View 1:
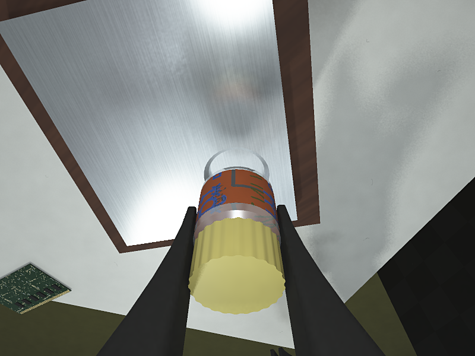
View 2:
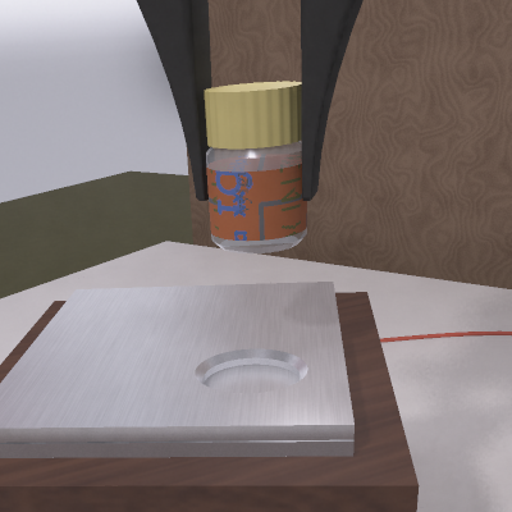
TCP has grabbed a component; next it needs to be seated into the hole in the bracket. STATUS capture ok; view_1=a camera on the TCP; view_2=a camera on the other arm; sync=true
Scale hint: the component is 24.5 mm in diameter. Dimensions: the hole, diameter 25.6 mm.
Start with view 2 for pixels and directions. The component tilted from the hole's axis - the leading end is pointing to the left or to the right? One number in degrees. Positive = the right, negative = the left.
1
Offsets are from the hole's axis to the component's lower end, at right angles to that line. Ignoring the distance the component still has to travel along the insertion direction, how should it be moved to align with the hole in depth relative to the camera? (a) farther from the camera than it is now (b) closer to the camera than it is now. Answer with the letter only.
b
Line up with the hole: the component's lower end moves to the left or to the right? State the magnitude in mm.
3.2 mm left
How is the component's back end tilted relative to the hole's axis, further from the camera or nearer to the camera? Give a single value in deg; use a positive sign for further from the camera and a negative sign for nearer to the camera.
0
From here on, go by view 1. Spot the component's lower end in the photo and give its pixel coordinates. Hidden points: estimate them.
[237, 193]
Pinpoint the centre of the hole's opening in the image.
[236, 176]
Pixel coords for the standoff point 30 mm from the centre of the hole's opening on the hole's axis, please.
[237, 222]
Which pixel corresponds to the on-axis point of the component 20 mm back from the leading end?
[236, 236]
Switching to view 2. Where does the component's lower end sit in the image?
[259, 242]
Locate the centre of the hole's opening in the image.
[251, 369]
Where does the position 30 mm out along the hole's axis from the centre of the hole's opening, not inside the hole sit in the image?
[246, 255]
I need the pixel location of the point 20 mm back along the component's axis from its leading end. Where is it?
[256, 161]
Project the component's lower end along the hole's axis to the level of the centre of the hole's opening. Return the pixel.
[262, 351]
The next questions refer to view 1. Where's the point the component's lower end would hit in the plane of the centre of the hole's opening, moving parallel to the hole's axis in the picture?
[236, 150]
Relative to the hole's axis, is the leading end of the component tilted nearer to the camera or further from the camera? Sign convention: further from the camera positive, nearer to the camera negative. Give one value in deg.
-1
